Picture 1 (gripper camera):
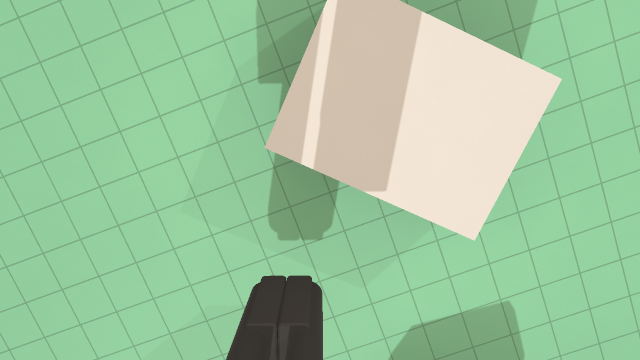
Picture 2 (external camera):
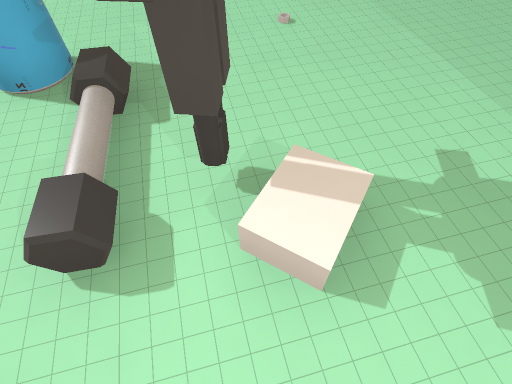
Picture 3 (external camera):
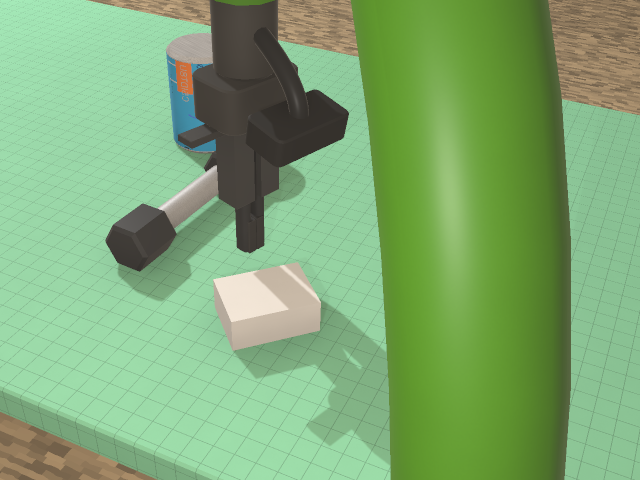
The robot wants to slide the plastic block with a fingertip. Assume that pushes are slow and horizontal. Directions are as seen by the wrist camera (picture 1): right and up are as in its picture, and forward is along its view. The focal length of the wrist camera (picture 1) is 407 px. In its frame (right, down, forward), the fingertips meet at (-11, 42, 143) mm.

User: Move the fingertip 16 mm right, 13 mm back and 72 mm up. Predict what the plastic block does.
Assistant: It slides, and turns clockwise by about 40° (seen from above).
